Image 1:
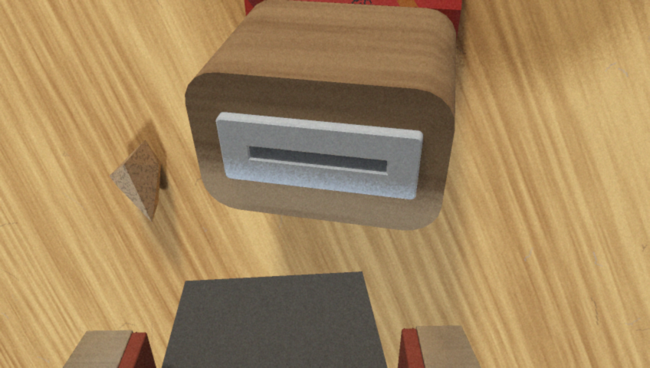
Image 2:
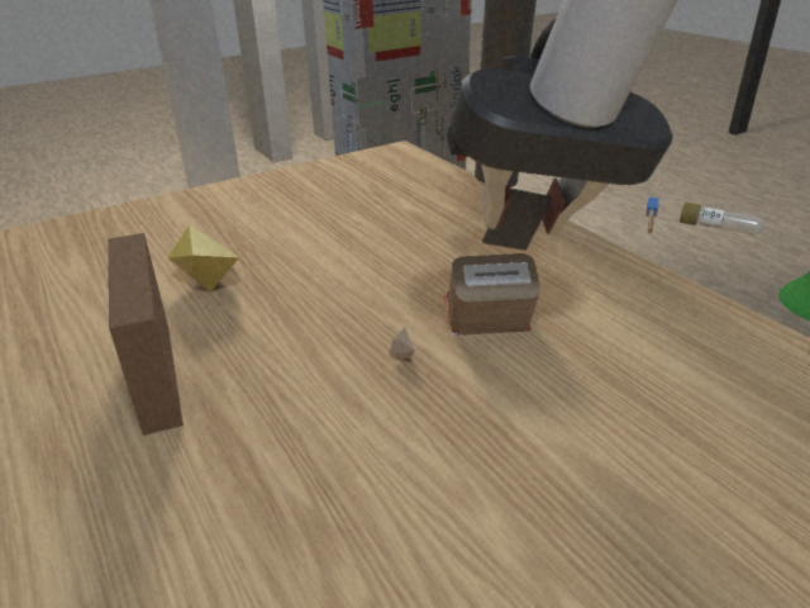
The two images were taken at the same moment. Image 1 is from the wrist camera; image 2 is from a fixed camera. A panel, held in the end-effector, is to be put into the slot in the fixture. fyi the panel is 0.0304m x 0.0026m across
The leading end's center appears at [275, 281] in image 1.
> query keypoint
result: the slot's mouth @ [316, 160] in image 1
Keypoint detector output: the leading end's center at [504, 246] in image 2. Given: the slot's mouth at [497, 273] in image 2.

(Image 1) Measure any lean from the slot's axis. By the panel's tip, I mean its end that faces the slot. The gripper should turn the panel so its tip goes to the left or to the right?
So the tip goes to the right.
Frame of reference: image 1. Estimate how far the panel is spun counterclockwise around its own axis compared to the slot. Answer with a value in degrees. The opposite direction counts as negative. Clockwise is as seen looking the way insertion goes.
0
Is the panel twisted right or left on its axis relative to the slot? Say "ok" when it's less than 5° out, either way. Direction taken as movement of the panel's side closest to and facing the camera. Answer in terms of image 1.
ok
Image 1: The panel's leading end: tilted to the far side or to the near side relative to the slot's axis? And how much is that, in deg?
19° to the far side
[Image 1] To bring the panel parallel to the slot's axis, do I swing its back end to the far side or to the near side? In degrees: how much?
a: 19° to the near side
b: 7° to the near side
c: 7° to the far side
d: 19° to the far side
d
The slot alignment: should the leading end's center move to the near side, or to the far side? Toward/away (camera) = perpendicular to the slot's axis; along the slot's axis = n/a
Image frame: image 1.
near side
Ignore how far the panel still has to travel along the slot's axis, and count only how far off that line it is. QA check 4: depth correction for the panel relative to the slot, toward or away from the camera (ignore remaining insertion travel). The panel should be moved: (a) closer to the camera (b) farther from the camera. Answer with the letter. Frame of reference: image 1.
a
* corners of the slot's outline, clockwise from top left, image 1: [248, 147], [387, 161], [386, 173], [250, 158]
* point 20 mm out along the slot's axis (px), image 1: [293, 221]
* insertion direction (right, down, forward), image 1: [0.20, -0.63, 0.75]
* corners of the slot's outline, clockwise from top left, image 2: [474, 272], [519, 270], [519, 274], [475, 276]
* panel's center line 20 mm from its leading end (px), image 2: [516, 220]
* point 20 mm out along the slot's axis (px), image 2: [501, 255]
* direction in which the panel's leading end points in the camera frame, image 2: [-0.27, 0.73, 0.63]
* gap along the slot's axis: 33.0 mm
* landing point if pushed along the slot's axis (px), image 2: [497, 276]
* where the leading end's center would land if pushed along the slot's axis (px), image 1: [315, 168]
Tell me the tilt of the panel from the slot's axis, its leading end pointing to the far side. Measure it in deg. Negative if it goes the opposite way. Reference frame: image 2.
-19
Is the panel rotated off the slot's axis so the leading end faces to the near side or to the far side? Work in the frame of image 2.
near side
